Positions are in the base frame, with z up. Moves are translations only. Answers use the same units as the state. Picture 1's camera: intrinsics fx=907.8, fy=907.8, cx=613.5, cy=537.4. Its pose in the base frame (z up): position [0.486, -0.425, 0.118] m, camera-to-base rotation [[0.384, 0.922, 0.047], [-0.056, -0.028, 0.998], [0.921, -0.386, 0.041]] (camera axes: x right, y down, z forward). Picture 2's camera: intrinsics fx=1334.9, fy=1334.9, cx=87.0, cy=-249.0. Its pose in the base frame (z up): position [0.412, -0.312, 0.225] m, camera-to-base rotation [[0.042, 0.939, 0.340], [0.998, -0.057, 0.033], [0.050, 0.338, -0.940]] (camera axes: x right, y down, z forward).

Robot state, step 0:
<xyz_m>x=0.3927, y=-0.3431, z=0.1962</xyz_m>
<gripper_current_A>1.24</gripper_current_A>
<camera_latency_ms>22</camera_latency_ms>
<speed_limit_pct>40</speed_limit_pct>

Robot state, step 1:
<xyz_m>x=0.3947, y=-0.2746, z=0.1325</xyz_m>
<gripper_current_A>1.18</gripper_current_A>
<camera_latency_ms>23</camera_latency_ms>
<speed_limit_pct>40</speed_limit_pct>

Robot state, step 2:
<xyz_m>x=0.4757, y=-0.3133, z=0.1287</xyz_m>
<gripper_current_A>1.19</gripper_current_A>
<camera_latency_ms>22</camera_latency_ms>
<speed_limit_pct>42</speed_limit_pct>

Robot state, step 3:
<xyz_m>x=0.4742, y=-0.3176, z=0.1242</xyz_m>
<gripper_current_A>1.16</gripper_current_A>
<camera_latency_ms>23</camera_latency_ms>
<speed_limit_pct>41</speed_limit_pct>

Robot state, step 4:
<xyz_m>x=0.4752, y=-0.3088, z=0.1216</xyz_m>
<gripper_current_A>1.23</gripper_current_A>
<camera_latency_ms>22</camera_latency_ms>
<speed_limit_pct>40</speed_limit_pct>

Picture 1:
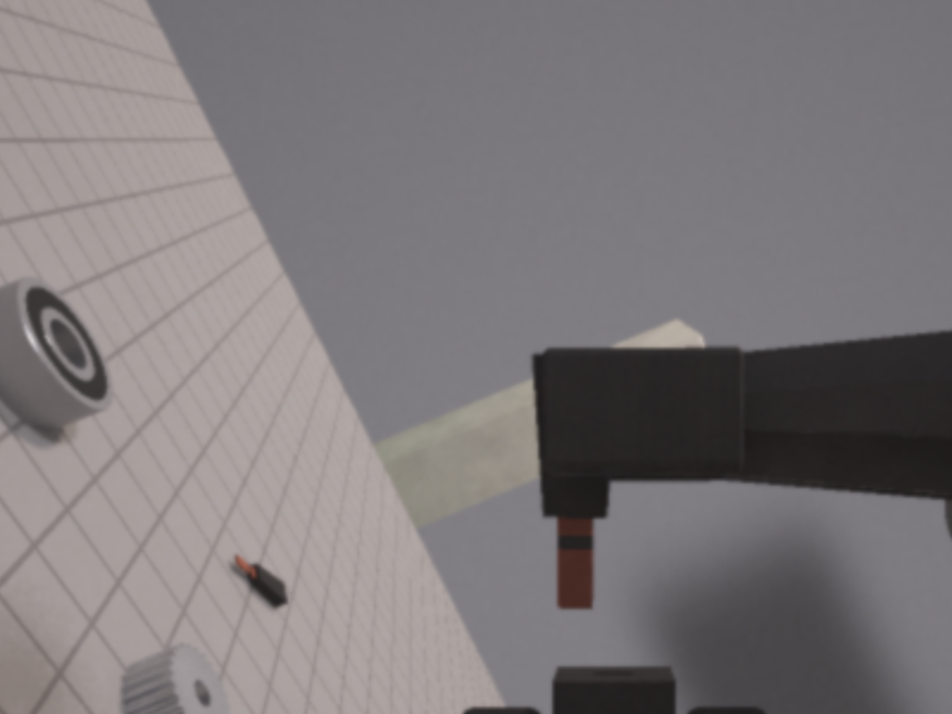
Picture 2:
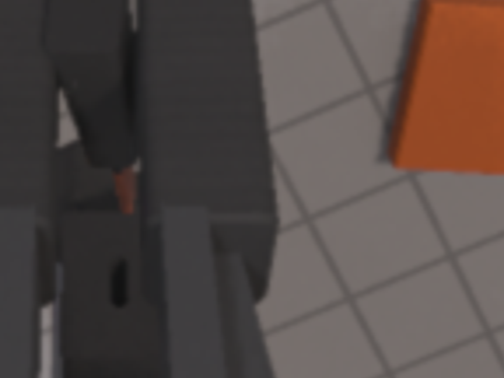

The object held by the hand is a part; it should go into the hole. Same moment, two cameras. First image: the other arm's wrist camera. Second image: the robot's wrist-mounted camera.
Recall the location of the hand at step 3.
x=0.4742, y=-0.3176, z=0.1242
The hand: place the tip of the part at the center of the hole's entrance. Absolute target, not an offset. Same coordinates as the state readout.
x=0.4849, y=-0.3102, z=0.1230
